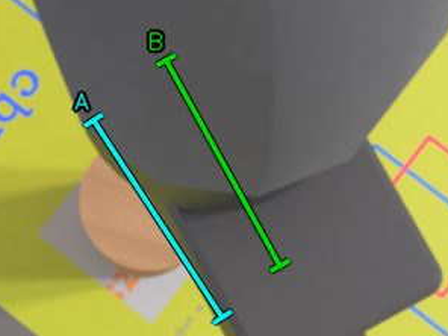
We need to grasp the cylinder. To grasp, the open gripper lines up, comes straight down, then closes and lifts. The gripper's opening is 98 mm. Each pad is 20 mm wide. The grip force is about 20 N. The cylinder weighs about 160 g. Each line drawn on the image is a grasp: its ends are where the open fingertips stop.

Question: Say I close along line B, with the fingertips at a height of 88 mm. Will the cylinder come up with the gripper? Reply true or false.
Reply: false
